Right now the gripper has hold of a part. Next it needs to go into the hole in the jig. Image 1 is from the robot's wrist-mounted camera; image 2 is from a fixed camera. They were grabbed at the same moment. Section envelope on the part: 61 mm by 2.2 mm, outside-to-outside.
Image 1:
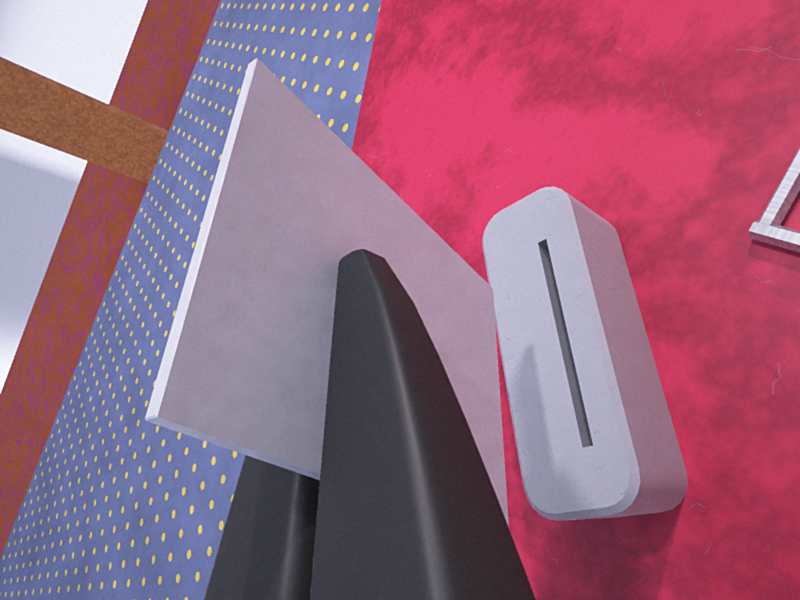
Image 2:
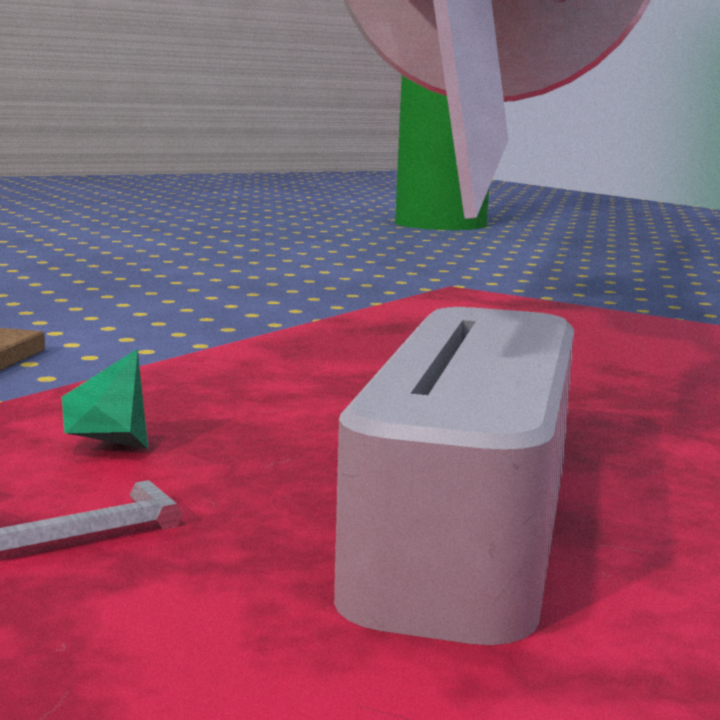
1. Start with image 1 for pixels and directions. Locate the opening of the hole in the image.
[563, 335]
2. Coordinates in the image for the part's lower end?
[496, 400]
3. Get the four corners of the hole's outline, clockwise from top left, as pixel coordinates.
[537, 242], [546, 238], [593, 445], [582, 447]
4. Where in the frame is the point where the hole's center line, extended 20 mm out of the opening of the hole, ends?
[523, 320]
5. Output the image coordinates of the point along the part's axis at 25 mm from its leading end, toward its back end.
[438, 359]
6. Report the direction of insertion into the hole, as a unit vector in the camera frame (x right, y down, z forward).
[0.71, 0.23, 0.67]
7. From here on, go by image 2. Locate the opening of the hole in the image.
[447, 352]
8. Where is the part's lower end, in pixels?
[489, 175]
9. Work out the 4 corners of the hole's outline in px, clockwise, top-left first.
[462, 320], [476, 321], [428, 395], [410, 393]
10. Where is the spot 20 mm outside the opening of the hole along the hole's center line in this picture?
[453, 249]
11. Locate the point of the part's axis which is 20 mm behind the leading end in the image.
[476, 76]
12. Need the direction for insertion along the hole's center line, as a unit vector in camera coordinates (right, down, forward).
[-0.03, 0.97, 0.25]
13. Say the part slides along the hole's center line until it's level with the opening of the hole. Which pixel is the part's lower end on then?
[480, 330]
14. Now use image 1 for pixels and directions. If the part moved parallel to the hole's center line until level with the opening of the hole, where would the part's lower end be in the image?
[567, 413]
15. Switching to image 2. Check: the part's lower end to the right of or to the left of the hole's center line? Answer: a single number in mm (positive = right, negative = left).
+6.3
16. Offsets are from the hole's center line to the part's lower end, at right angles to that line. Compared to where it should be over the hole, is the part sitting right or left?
right
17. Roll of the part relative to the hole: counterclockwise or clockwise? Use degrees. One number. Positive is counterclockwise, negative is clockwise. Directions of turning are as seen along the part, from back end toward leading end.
0
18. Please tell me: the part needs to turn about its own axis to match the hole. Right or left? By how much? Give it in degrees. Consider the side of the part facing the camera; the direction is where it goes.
0 degrees
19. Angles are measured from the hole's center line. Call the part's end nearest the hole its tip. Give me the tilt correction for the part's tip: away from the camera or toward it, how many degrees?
Toward the camera, 10°
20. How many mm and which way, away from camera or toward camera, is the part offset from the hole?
20.9 mm away from the camera.
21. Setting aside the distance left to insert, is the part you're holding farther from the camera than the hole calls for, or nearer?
Farther
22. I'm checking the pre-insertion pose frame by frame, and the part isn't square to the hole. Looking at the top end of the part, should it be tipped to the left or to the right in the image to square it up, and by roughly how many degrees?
To the right, about 11°
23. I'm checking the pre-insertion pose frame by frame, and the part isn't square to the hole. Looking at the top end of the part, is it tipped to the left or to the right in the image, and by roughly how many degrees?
To the left, about 11°
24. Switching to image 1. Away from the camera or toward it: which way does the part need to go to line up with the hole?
away
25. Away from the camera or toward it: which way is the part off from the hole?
toward
